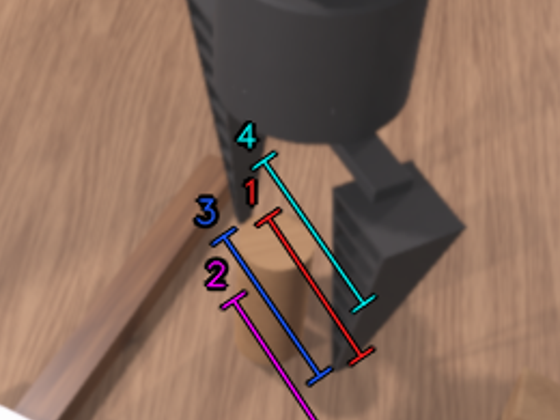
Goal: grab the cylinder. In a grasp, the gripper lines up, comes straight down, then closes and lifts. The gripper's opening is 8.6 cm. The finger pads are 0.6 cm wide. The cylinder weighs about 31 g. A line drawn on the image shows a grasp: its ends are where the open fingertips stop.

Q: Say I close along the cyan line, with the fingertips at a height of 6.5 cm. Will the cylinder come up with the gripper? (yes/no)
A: no
